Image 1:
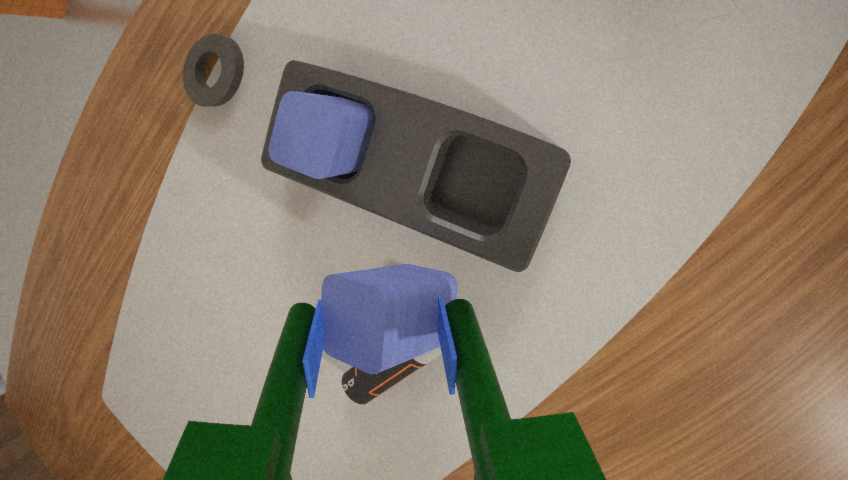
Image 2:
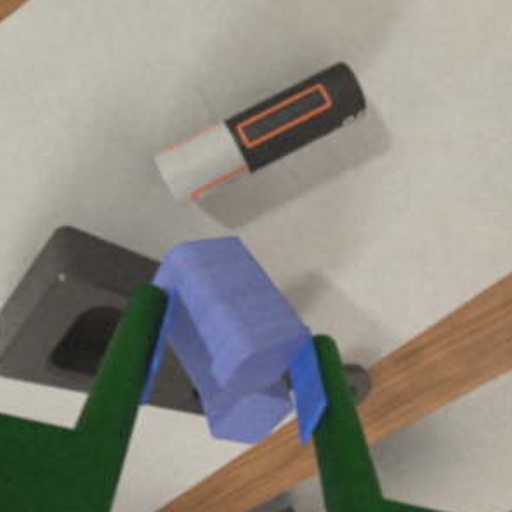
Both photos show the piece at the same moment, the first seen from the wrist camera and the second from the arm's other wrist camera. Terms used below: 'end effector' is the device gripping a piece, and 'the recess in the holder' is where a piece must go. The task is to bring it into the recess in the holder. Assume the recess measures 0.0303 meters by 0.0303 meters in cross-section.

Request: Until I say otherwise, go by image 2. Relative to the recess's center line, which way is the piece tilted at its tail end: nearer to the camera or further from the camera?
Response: Further
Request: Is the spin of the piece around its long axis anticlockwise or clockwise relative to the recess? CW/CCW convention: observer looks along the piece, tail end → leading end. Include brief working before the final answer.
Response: Across its leading end, its midline runs from (155, 277) to (227, 264)
Matched to the recess, that would run from (161, 266) to (221, 273)
So it's rolled about 18° anticlockwise
Final answer: Anticlockwise
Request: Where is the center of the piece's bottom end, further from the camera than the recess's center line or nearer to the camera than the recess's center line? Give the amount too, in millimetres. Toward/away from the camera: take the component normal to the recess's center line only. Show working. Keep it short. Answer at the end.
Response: Leading end at (193, 270), recess at (111, 349)
Gap along the axis ≈ 7.9 mm
Pushed straight in, it lands at (188, 254)
Its miss has a component of 74.8 px nearer to the camera
Scale that way ≈ 2.3 px/mm
Offset = 74.8 / 2.3 = 32.5 mm
Final answer: Nearer, 32.5 mm
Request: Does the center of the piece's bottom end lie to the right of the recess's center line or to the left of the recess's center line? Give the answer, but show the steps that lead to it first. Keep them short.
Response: Leading end at (193, 270), recess at (111, 349)
Gap along the axis ≈ 7.9 mm
Pushed straight in, it lands at (188, 254)
Its miss has a component of 95.0 px to the right
Scale that way ≈ 3.28 px/mm
Offset = 95.0 / 3.28 = 29.0 mm
Final answer: Right
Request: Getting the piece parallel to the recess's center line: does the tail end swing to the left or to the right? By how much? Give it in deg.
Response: Left, 15°
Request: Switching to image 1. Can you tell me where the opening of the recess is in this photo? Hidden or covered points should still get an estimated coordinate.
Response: (471, 186)
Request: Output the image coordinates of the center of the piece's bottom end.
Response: (424, 303)
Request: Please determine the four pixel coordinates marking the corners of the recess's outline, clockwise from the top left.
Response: (444, 129), (528, 160), (496, 243), (417, 210)
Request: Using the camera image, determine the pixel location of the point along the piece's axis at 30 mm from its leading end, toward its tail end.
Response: (365, 319)
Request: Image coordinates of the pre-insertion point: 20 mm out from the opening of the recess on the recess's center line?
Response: (460, 193)
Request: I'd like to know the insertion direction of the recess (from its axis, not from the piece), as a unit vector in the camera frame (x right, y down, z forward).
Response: [0.27, -0.23, 0.93]
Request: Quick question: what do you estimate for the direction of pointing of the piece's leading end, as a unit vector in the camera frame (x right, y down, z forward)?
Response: [0.59, -0.05, 0.81]
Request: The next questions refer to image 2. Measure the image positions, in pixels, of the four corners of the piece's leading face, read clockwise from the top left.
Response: (170, 243), (244, 234), (212, 291), (140, 307)
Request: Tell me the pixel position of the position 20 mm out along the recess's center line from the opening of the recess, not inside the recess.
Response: (117, 398)
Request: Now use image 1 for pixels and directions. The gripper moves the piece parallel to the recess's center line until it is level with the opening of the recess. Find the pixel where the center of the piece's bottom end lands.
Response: (429, 296)
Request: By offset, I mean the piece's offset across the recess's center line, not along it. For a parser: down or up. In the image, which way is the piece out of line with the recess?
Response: down
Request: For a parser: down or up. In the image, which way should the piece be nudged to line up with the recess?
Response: up
